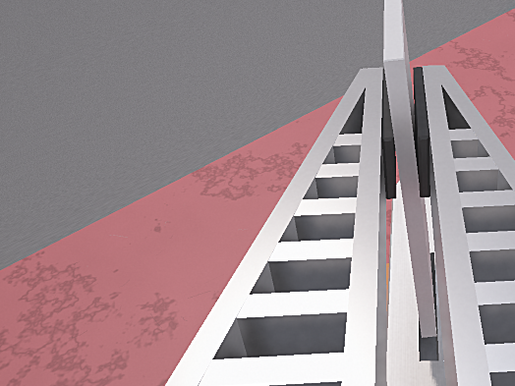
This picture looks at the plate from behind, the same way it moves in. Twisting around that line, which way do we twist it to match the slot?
Clockwise.

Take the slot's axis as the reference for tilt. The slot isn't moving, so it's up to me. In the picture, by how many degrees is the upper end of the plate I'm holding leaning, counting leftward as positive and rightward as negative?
4°

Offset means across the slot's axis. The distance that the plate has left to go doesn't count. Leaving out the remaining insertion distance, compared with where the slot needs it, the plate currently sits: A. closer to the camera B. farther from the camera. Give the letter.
B
